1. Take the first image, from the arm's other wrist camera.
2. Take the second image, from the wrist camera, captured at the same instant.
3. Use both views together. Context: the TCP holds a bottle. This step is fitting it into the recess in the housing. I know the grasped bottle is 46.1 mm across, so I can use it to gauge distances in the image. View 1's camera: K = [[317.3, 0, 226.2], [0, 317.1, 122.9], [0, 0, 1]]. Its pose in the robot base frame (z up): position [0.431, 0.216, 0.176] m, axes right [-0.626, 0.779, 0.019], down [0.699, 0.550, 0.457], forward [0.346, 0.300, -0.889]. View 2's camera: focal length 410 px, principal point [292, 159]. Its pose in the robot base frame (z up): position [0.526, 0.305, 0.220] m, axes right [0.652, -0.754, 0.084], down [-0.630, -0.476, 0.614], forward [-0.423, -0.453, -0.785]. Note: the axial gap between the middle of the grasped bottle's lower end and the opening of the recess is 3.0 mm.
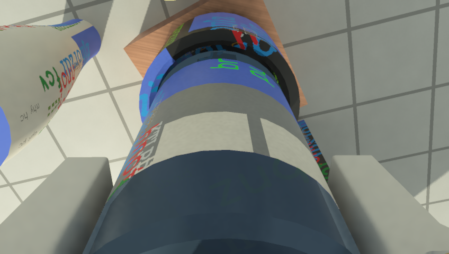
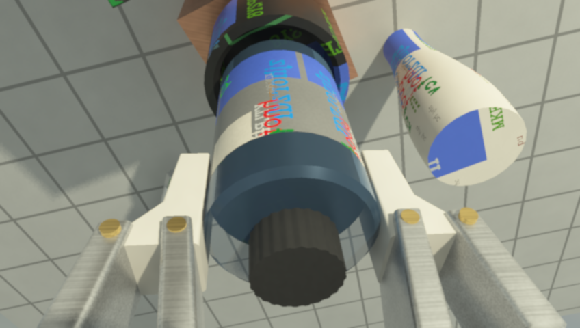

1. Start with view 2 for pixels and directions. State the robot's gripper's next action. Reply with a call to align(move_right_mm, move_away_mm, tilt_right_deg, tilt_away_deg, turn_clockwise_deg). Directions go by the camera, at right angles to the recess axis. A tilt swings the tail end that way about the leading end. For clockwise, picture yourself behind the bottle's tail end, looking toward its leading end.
align(0.2, -0.8, 0, 0, 0)
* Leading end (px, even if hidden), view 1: [220, 112]
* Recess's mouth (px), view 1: [219, 111]
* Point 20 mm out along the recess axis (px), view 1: [219, 137]
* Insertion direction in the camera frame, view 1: [-0.02, -0.46, 0.89]
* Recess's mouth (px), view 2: [277, 87]
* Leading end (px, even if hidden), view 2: [277, 92]
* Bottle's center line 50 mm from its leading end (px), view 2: [286, 170]
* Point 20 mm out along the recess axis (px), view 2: [280, 112]
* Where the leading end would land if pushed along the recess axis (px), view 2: [277, 88]
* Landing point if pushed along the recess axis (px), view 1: [220, 108]
